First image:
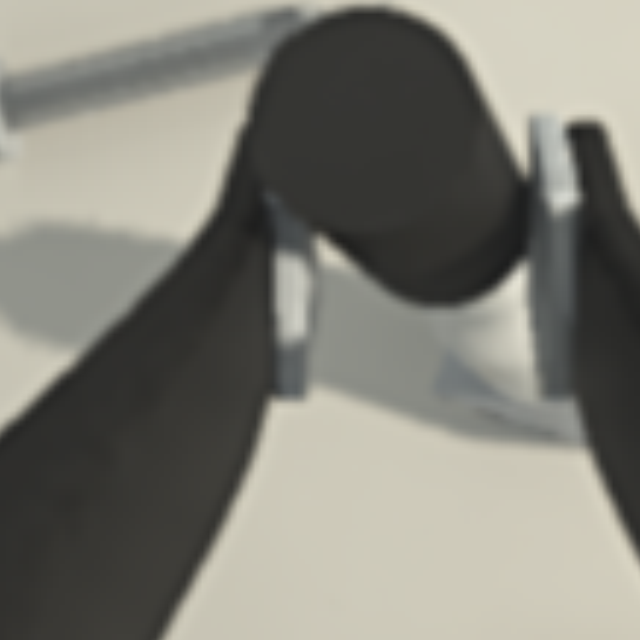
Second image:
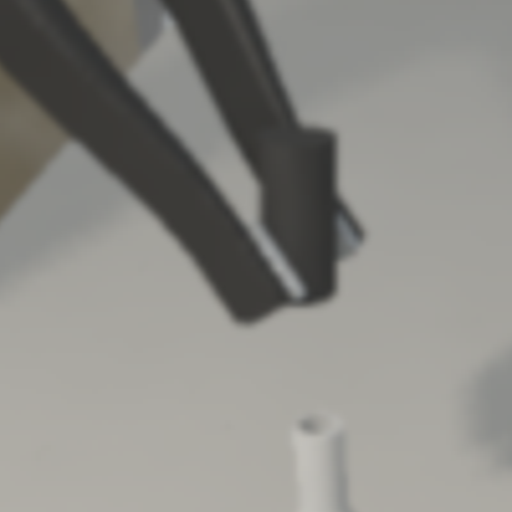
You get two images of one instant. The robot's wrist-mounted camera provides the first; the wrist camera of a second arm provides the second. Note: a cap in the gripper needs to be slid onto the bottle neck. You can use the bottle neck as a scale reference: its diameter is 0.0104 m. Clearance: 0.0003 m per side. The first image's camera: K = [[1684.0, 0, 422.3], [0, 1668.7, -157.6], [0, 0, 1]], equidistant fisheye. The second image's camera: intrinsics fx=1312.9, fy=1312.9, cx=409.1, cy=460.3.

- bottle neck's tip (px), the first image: (479, 244)
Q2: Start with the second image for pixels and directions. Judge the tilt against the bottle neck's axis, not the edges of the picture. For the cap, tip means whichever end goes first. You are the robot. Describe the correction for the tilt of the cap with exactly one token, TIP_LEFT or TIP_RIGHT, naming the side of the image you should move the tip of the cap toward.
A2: TIP_RIGHT
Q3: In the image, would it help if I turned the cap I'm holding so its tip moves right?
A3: Yes
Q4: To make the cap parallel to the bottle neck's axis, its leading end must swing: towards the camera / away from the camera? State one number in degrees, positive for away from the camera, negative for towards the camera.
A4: 1
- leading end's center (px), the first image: (443, 218)
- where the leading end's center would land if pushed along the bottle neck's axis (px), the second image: (309, 421)
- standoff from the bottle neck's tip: 29 mm
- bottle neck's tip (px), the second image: (318, 424)
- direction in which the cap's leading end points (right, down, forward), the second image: [-0.02, 0.87, 0.49]
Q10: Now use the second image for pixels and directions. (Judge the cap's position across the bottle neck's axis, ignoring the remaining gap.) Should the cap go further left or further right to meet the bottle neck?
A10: right
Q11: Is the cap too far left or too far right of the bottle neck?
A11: left
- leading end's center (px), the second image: (299, 292)
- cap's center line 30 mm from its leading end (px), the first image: (366, 122)
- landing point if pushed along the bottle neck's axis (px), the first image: (479, 270)
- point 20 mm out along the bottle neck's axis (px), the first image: (455, 207)
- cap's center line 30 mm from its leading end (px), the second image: (296, 142)
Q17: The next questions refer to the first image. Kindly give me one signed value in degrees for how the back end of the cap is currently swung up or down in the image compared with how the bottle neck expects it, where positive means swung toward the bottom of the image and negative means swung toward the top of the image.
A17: -2°
